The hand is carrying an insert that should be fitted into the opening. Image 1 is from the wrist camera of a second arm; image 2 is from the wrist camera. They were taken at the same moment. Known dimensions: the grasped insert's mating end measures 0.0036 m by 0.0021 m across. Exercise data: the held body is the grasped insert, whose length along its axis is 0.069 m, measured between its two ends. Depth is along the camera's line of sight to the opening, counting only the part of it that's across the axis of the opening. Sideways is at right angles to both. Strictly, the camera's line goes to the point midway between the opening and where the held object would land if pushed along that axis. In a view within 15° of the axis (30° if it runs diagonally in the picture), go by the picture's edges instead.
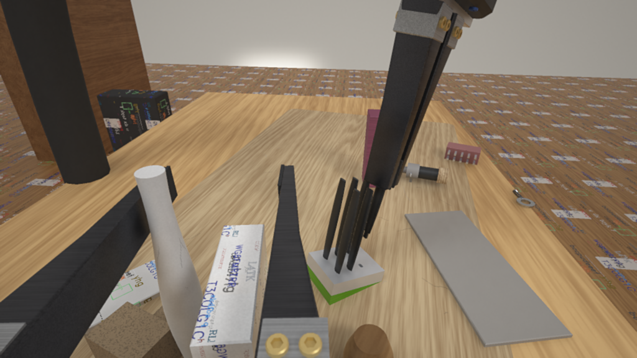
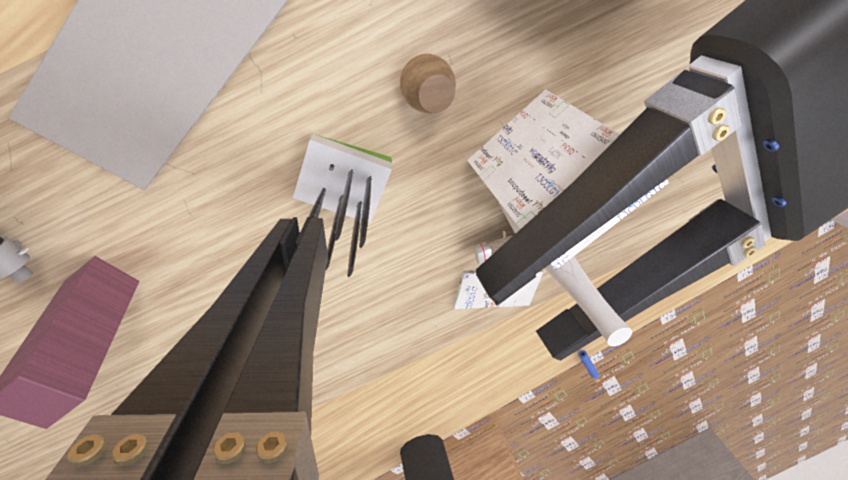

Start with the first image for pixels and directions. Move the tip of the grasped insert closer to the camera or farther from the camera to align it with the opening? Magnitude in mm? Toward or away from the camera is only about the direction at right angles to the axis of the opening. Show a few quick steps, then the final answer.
The first image: tip at (365, 237), opening at (360, 265)
The second image: tip at (323, 190), opening at (331, 167)
Let g be the gap along the axis, d the offset away from the first image's camera, and s the offset to the right in the first image
s ≈ -2.4 mm
In the first image it looks 20.0 mm out along the axis: 0.82 g + 0.58 d = 20.0
In the second image it looks -0.3 mm across the axis (right is positive): -0.73 d - 0.68 s = -0.3
Solving: g = 22.5 mm, d = 2.6 mm
Answer: closer, 2.6 mm
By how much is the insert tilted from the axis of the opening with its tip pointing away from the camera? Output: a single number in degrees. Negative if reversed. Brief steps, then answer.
If it were straight, the insert would be seen about 59° from end-on
It's seen about 61° from end-on
Its back end leans 61 - 59 = 2° farther from the camera, so its tip points closer to the camera
Answer: -2
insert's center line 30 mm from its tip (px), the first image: (376, 200)
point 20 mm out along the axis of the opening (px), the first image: (366, 243)
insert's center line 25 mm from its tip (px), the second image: (313, 213)
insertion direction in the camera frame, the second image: [-0.06, -0.52, 0.85]
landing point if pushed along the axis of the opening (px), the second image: (329, 173)
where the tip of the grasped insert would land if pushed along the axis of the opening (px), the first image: (358, 262)
